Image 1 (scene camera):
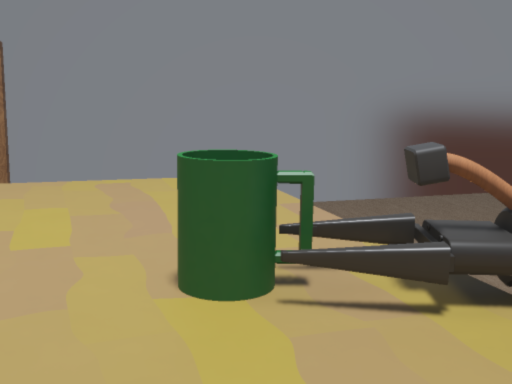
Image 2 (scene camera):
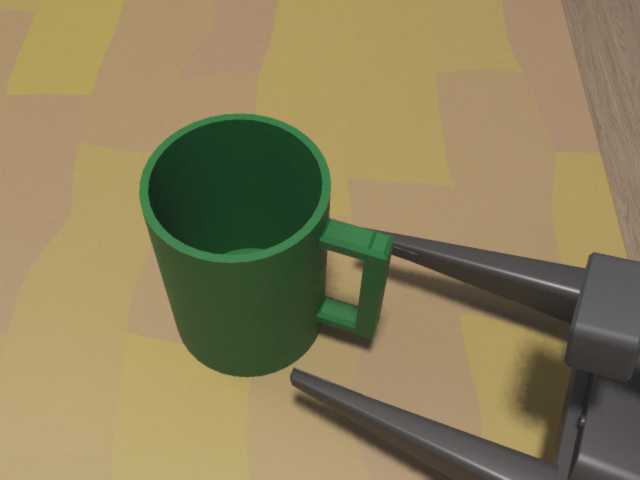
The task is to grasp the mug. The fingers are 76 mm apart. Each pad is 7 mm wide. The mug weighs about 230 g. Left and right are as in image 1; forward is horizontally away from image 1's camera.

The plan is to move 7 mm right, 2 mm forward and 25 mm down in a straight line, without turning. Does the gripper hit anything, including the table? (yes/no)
yes
